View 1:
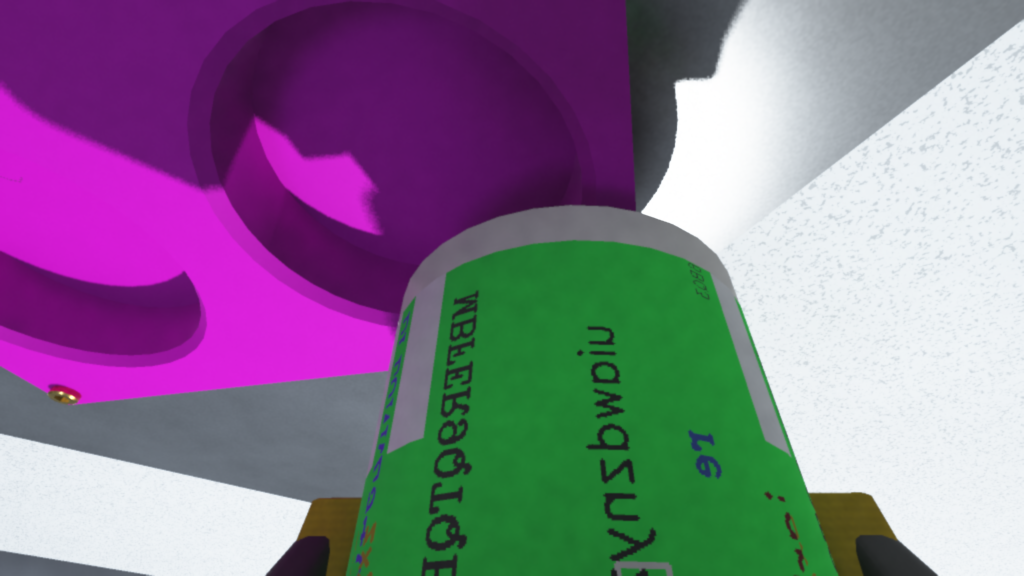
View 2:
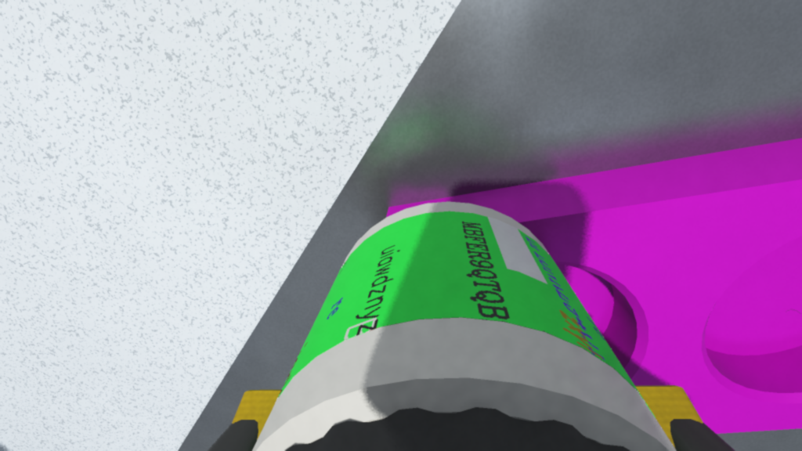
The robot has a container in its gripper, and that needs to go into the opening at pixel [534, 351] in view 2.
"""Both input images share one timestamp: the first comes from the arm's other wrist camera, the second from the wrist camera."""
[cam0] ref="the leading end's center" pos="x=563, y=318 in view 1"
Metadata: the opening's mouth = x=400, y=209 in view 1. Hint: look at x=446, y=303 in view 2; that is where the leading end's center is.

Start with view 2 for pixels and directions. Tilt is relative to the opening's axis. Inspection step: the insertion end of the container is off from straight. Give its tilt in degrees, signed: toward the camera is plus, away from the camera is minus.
-4°
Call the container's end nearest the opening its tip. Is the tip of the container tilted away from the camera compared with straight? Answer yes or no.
yes
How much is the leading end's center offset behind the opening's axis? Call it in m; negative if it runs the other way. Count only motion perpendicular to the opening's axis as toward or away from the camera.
-0.0263
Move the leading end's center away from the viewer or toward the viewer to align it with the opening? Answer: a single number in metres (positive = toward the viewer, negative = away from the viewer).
-0.0263
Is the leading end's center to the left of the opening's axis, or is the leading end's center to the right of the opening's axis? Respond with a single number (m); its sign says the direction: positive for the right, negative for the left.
-0.0202
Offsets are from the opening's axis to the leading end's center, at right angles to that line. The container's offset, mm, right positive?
-20.2 mm
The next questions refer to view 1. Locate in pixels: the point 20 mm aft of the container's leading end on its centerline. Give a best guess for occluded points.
x=569, y=425
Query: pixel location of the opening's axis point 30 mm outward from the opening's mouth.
x=349, y=369
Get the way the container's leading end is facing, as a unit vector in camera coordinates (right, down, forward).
[0.02, -0.77, 0.63]
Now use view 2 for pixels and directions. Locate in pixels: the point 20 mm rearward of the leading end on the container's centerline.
x=448, y=357
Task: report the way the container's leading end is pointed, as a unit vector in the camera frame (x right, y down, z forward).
[0.08, -0.37, 0.93]
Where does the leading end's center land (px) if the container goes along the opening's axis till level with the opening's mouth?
x=445, y=291
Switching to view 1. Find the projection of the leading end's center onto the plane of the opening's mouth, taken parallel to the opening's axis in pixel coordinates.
x=561, y=296
